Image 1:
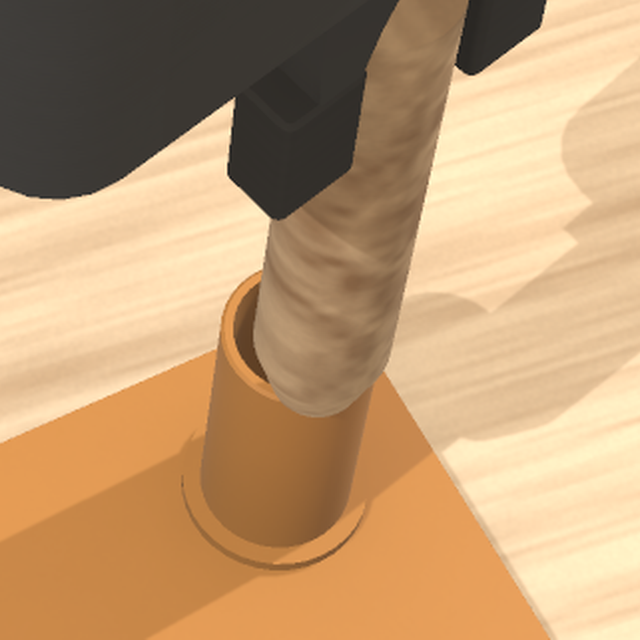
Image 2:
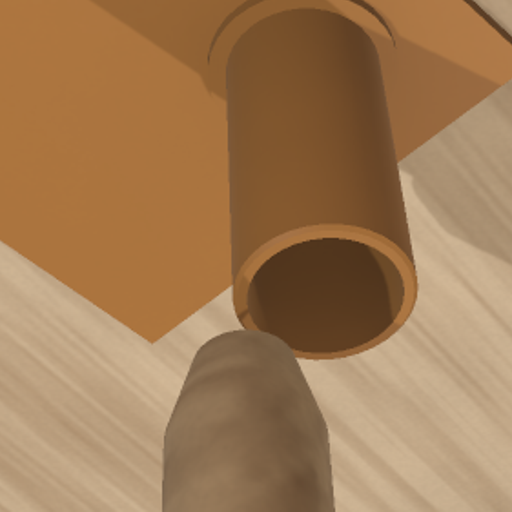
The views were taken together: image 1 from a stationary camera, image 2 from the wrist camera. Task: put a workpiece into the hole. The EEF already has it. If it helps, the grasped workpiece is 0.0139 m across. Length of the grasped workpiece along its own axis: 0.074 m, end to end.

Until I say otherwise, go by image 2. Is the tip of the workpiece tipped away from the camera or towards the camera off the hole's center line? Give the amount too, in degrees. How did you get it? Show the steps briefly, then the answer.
Tip at [244, 367]
10 mm back along its center line: [246, 456]
If it were straight, that would be at [247, 456]
The difference has a component of 0.1 px towards the camera
At about 8.04 px/mm, that's 0.1 / 8.04 = 0.0 mm
Its back end leans asin(0.0 / 10) = 0° that way
Final answer: 0°
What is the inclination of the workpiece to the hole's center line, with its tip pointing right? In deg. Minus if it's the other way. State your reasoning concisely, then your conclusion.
Tip at [244, 367]
10 mm back along its center line: [246, 456]
If it were straight, that would be at [247, 456]
The difference has a component of 0.7 px left
At about 11.97 px/mm, that's 0.7 / 11.97 = 0.1 mm
Its back end leans asin(0.1 / 10) = 1° that way, so its tip points right
Final answer: 1
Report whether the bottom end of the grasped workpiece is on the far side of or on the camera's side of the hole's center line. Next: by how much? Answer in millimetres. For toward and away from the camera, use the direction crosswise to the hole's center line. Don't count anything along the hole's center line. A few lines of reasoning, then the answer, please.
Image 2: tip at [244, 367], hole at [325, 297]
Image 1: tip at [315, 376], hole at [301, 331]
Let g be the gap along the axis, d the offset away from image 2's camera, and s the offset to the right in image 2
s ≈ -7.8 mm
In image 2 it looks 5.4 mm out along the axis: 0.7 g + 0.71 d + 0.03 s = 5.4
In image 1 it looks 2.2 mm across the axis (right is positive): 1.0 d + 0.04 s = 2.2
Solving: g = 5.5 mm, d = 2.5 mm
Final answer: 2.5 mm to the far side
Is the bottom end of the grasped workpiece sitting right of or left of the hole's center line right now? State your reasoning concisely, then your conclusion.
Tip at [244, 367], hole at [325, 297]
Gap along the axis ≈ 5.4 mm
Pushed straight in, it lands at [242, 323]
Its miss has a component of 84.7 px left
Scale that way ≈ 10.92 px/mm
Offset = 84.7 / 10.92 = 7.8 mm
Final answer: left
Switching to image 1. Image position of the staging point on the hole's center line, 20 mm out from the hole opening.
[318, 236]
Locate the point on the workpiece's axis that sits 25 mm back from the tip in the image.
[337, 257]
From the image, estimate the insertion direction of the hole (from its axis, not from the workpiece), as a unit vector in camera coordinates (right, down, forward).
[-0.01, 0.58, 0.82]
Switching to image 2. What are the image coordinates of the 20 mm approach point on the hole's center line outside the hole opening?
[343, 472]
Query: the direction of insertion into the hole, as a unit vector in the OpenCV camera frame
[-0.07, -0.54, 0.84]
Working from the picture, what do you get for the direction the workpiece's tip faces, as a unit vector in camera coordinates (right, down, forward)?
[-0.06, -0.54, 0.84]
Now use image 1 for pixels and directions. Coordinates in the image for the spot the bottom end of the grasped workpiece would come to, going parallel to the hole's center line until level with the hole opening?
[310, 400]
